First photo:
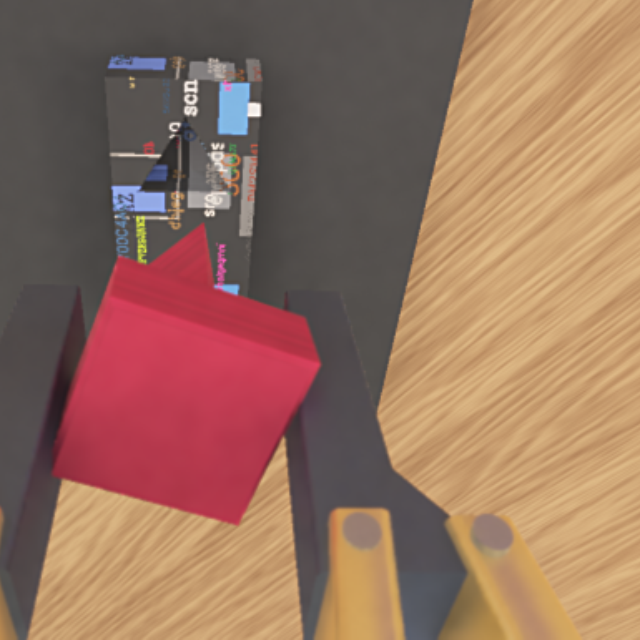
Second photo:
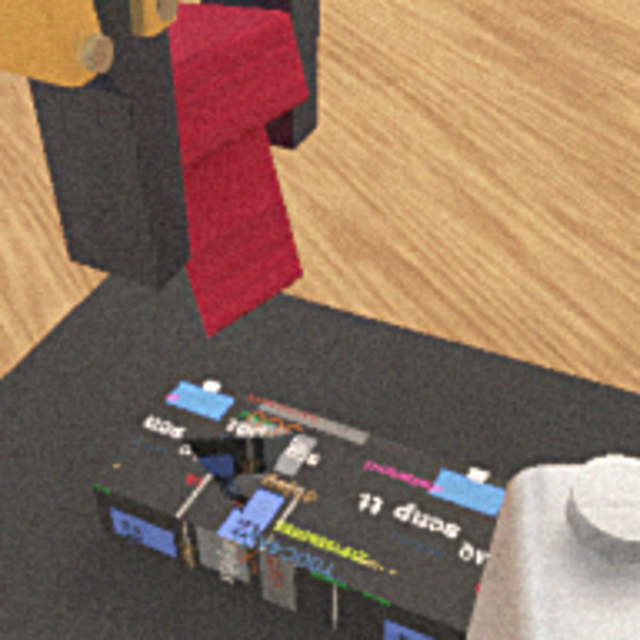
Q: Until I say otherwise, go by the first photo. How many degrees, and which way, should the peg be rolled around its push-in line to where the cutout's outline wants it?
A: 20° counterclockwise.

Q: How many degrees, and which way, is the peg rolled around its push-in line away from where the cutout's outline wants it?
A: 20° clockwise.

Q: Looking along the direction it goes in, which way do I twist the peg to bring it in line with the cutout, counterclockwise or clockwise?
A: Twist it 20° counterclockwise.

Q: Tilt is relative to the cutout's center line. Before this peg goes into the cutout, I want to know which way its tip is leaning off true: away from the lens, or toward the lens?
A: Away from the lens

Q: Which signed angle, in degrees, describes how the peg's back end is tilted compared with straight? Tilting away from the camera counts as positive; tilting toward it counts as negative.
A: -13°

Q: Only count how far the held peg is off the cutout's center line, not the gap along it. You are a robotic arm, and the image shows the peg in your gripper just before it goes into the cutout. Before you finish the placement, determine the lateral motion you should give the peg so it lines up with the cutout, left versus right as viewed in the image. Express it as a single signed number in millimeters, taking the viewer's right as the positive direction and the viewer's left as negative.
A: -1.1 mm

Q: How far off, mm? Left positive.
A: -1.1 mm

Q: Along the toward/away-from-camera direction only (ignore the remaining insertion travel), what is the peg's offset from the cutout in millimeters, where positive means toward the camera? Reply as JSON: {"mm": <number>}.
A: {"mm": -2.2}

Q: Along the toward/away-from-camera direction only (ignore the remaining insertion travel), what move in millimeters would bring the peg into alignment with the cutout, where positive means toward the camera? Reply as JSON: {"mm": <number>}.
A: {"mm": 2.2}
